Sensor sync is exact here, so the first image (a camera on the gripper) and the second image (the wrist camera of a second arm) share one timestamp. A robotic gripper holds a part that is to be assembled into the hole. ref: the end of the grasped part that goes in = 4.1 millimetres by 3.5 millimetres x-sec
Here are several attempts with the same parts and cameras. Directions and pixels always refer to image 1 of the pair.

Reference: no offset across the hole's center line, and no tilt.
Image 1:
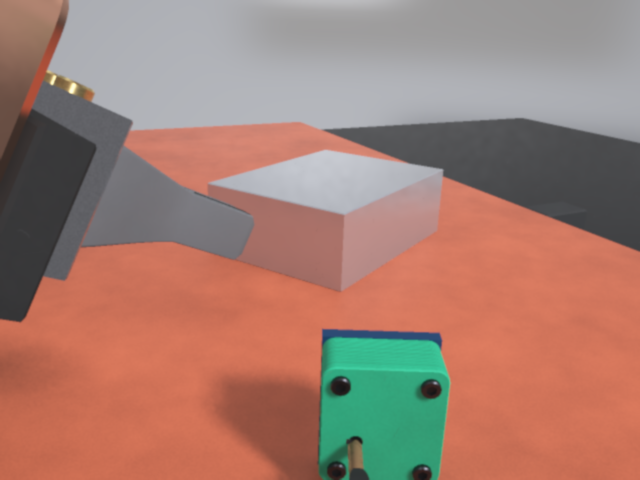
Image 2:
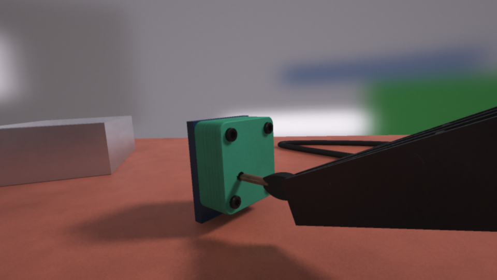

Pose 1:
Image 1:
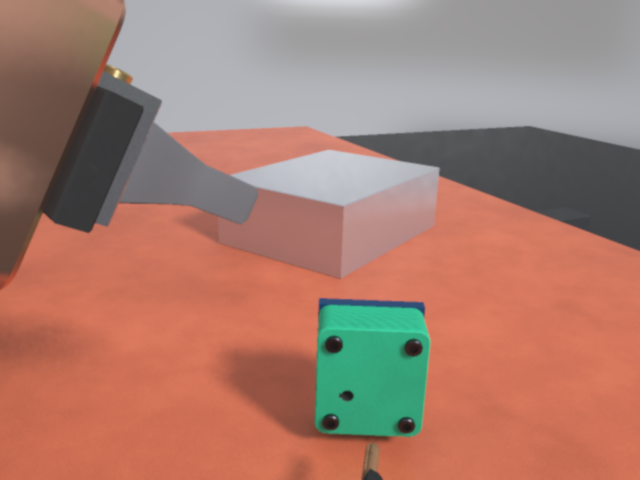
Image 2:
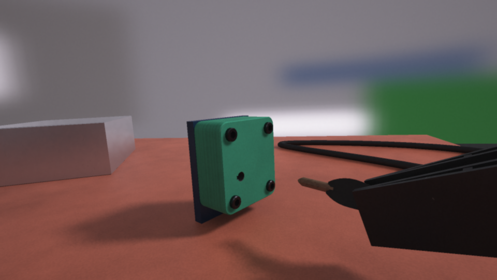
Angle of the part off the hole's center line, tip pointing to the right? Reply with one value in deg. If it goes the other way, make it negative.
8
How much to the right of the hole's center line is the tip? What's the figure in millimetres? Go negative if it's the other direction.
7.7

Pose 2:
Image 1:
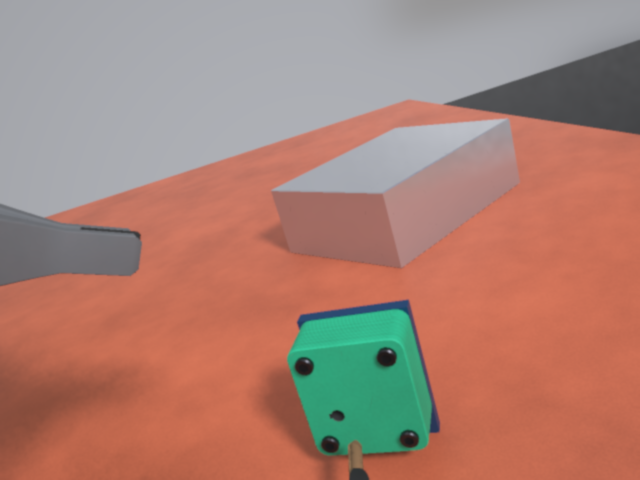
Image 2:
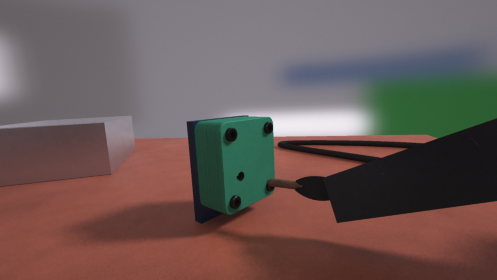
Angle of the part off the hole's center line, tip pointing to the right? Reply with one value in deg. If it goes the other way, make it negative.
-11
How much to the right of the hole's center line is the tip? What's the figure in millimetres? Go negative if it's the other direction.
7.2
